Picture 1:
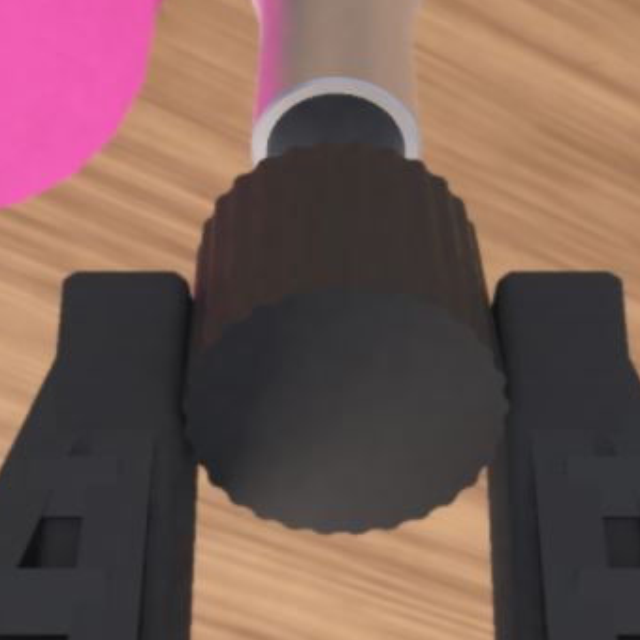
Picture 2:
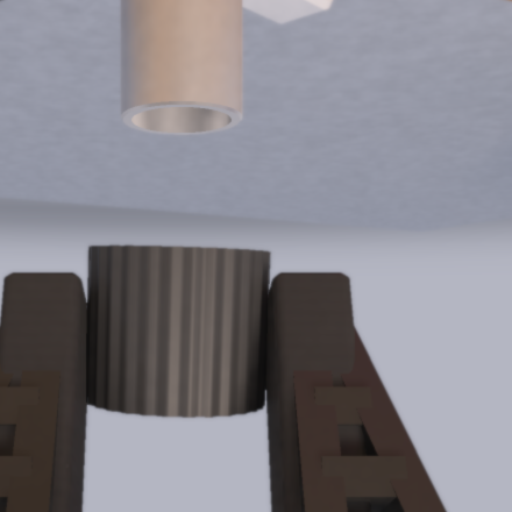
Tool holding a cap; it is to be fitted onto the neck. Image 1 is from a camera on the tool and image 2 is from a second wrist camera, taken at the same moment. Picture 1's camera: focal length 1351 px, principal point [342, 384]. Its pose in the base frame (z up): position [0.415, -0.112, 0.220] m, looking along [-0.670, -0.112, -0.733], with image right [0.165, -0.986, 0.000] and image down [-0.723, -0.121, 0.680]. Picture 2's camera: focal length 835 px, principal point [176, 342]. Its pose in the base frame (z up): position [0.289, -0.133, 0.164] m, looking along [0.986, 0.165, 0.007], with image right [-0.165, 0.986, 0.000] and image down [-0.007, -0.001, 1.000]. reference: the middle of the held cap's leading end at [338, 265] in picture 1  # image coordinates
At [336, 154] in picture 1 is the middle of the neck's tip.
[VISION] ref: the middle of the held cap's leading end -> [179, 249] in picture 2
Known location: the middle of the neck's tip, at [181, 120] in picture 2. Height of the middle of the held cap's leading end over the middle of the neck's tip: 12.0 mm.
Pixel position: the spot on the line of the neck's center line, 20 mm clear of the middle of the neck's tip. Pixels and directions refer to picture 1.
[334, 352]
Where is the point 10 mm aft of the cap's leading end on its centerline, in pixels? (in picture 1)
[343, 366]
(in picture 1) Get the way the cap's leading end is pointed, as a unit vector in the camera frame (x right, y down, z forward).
[-0.03, -0.62, 0.78]
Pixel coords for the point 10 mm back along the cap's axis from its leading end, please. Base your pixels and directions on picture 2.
[176, 355]
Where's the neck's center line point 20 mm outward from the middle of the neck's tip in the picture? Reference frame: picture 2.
[181, 334]
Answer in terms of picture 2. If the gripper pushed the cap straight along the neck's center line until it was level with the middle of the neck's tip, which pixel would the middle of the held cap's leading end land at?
[179, 120]
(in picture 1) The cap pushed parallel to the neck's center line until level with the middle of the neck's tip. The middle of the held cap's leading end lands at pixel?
[338, 154]
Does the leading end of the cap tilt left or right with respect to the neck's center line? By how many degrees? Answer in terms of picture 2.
1.7 degrees right
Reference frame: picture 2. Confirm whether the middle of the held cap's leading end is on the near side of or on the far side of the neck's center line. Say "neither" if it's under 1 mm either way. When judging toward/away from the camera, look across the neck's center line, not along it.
neither
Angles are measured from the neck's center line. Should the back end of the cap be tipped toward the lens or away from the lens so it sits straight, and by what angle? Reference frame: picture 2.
Toward the lens, 4.2°
